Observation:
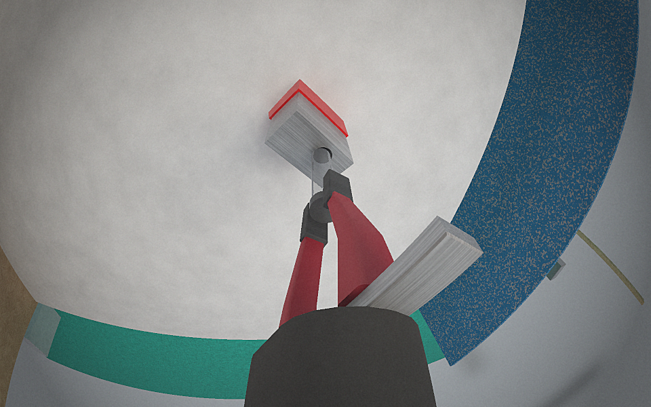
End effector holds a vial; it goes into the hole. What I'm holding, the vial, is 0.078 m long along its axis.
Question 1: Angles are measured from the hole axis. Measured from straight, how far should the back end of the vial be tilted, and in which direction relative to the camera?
7.1°, away from the camera
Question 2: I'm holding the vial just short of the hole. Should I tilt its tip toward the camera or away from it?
Toward the camera.
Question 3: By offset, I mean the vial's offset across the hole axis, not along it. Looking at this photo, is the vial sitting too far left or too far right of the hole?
It's sitting too far left.
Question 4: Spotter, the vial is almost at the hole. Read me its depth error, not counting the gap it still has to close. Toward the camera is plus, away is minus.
+2 mm
